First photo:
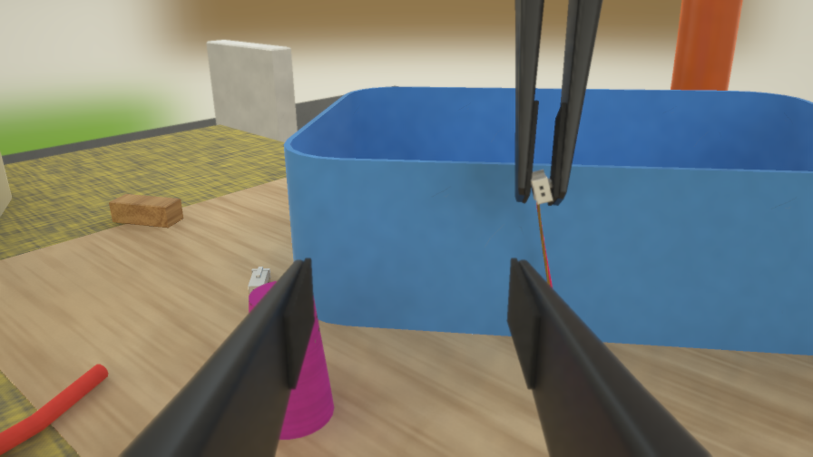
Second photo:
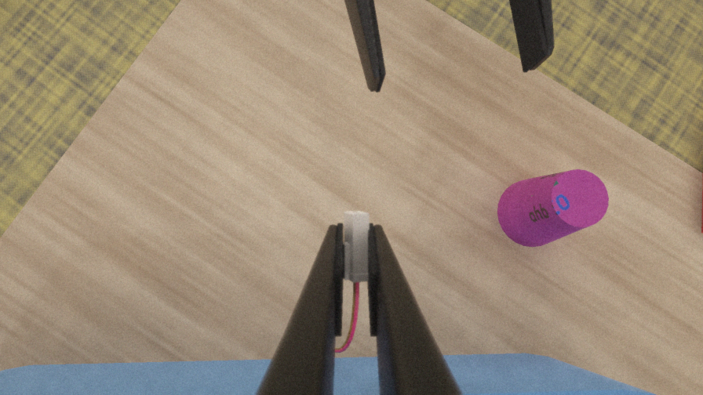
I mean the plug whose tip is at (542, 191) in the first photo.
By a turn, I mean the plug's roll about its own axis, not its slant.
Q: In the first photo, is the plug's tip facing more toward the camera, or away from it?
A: Toward
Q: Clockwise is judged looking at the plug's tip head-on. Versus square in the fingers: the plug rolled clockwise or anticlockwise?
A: Anticlockwise
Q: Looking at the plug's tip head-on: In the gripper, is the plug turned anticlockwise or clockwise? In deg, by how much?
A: 19.8 degrees anticlockwise
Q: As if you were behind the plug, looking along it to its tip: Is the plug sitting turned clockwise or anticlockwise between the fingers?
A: Clockwise
